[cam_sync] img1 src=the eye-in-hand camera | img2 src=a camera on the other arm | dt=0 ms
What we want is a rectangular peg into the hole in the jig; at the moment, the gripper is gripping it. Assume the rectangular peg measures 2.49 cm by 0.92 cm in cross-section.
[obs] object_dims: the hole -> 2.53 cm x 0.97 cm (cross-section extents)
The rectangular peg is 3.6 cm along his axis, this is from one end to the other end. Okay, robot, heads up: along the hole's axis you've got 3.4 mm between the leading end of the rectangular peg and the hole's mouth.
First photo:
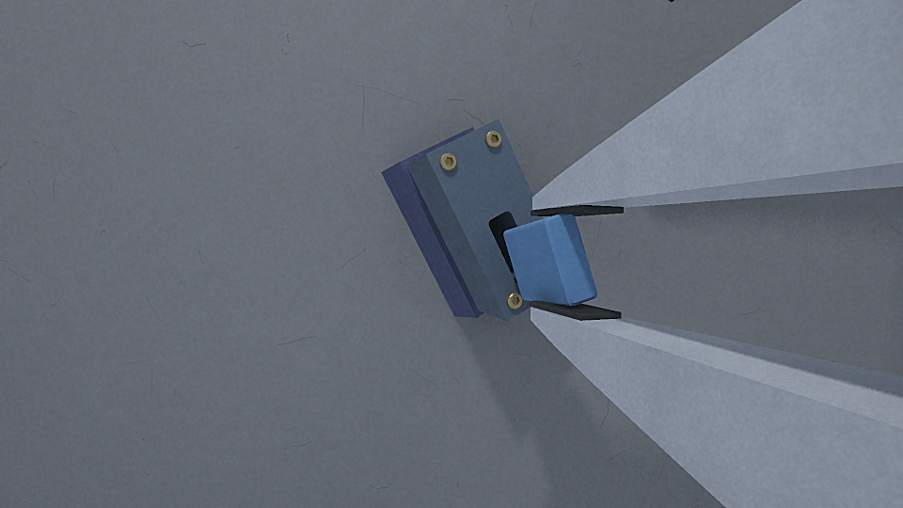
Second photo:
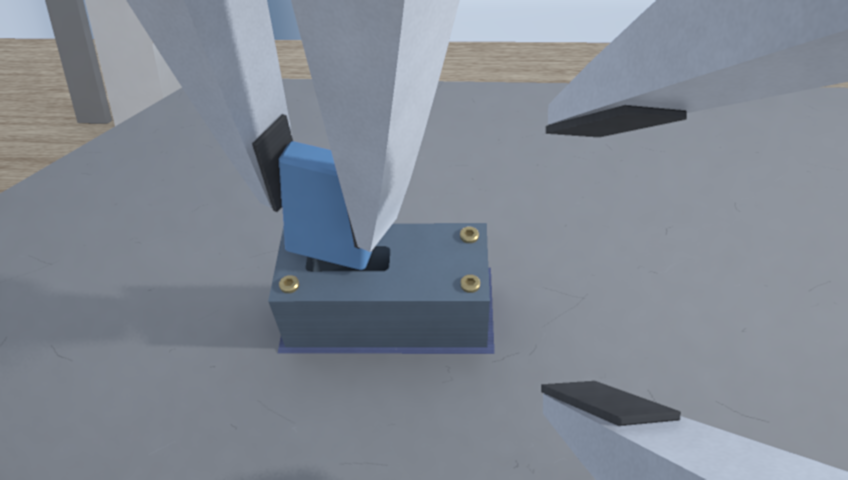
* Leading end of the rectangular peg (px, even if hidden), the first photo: x=523, y=262
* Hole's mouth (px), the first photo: x=513, y=247
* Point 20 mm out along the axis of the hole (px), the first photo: x=543, y=249
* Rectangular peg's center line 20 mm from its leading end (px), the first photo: x=547, y=260
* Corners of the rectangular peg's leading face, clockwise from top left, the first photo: x=504, y=233, x=524, y=227, x=543, y=291, x=523, y=298
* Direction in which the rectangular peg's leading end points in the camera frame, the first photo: [-0.21, 0.07, 0.97]
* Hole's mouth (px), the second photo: x=348, y=258
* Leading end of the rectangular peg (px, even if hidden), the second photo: x=328, y=251
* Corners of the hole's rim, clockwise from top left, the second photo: x=308, y=246, x=390, y=246, x=389, y=271, x=304, y=271
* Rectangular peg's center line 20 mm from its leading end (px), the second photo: x=328, y=203
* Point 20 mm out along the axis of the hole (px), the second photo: x=339, y=215
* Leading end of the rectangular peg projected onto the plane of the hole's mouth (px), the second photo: x=330, y=258
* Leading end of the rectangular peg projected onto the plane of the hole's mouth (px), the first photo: x=519, y=262

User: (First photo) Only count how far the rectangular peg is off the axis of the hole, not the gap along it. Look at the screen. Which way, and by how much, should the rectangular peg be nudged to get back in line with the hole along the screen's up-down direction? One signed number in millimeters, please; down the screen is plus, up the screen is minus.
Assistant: -4.8 mm

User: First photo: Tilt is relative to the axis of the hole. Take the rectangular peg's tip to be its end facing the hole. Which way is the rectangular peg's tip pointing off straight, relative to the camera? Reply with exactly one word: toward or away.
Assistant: away

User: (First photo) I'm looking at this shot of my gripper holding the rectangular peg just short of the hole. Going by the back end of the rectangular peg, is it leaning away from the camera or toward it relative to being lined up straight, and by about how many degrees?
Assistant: Toward the camera, 7.6°

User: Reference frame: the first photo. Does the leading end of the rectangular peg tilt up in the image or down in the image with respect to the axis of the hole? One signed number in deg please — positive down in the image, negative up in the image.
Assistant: 4.7

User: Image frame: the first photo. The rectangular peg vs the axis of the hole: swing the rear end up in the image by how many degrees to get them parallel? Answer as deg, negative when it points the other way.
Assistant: -4.7

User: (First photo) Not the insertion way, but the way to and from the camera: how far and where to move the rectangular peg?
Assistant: 2.8 mm closer to the camera

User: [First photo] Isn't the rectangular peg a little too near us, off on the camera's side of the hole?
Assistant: No

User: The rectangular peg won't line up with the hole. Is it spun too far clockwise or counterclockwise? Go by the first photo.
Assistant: It's spun 12.2° too far clockwise.

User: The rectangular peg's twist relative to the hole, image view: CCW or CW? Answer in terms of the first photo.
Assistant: CW

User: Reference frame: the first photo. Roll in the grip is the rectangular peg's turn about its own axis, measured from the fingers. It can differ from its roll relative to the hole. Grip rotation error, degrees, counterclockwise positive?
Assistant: +16.7°

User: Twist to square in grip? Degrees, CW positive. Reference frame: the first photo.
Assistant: +16.7°
